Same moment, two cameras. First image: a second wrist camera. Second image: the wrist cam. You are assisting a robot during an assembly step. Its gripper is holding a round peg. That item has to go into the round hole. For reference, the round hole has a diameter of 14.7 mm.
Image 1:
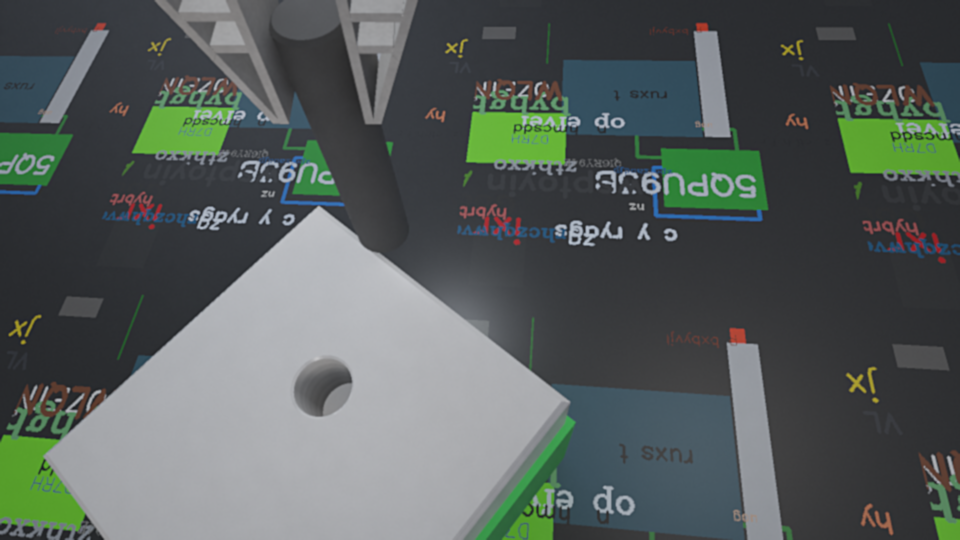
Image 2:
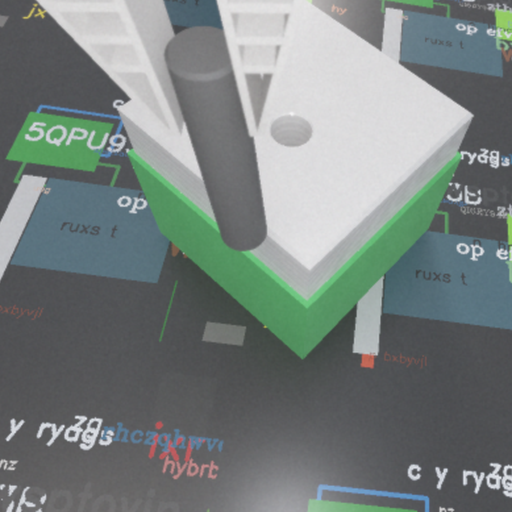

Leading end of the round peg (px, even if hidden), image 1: [384, 232]
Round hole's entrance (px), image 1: [322, 386]
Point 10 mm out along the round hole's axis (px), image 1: [308, 374]
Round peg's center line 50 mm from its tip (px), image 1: [337, 99]
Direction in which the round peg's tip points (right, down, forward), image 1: [0.04, 0.48, 0.88]
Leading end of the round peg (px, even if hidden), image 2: [244, 232]
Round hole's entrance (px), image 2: [291, 129]
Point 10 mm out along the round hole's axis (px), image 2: [291, 108]
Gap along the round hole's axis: 0 mm
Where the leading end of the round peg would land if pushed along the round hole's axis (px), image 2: [244, 232]
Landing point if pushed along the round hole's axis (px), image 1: [384, 233]

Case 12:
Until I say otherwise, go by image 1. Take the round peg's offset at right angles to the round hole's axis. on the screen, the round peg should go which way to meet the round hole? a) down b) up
a

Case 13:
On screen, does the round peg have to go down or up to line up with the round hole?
Down

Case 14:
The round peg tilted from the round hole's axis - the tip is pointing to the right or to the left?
Left

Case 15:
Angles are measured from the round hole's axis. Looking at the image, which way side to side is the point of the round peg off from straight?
Left

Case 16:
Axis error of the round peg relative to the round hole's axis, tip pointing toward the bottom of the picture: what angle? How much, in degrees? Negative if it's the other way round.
+1

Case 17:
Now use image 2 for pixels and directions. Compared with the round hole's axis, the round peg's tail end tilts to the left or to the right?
Left

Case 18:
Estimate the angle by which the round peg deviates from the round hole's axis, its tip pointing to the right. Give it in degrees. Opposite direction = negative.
+2
